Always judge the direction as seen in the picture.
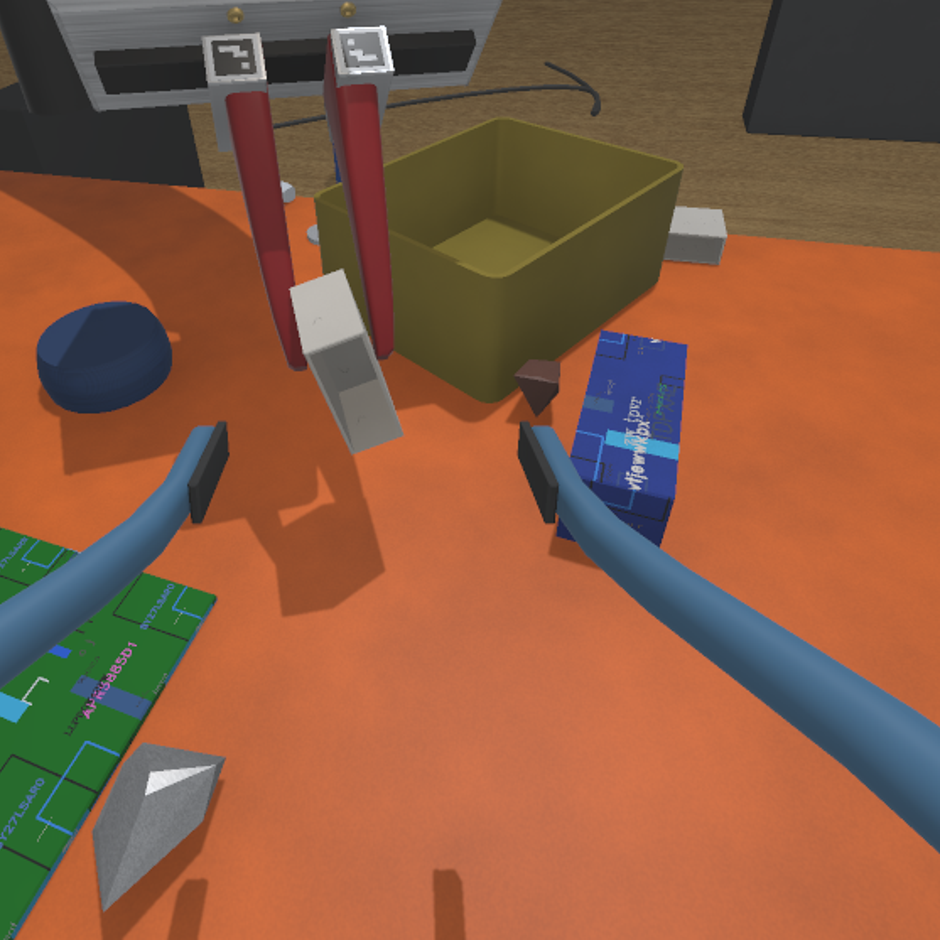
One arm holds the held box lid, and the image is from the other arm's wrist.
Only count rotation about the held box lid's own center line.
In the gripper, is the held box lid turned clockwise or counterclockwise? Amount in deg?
counterclockwise, 16°
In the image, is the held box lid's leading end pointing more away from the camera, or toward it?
toward
